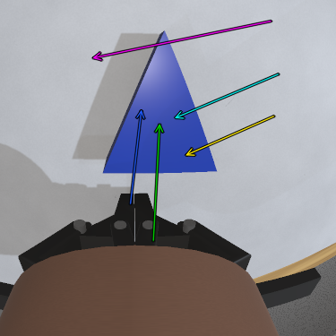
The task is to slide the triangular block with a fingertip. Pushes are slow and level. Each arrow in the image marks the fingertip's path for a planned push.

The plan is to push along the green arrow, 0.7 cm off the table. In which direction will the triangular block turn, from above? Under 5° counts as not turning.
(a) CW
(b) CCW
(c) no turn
c

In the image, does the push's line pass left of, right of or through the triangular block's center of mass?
Through it

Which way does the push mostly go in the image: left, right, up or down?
up
